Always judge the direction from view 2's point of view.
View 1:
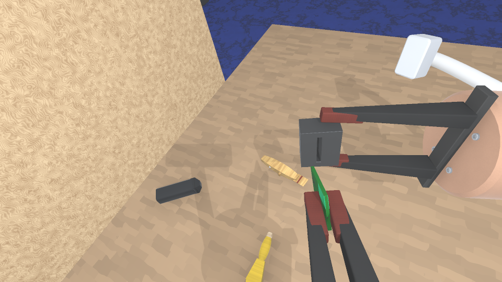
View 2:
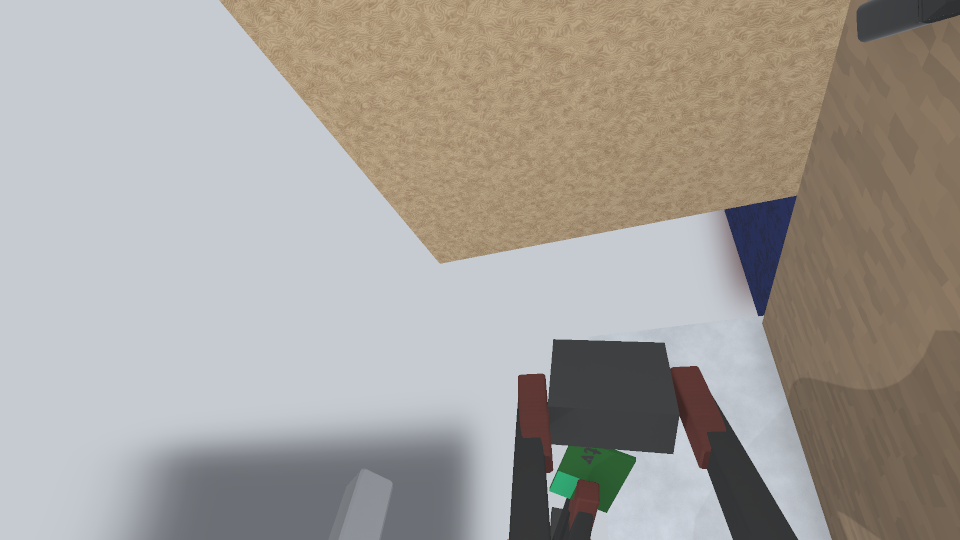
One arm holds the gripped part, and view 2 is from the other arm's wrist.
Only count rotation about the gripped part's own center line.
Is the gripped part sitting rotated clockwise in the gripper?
Yes
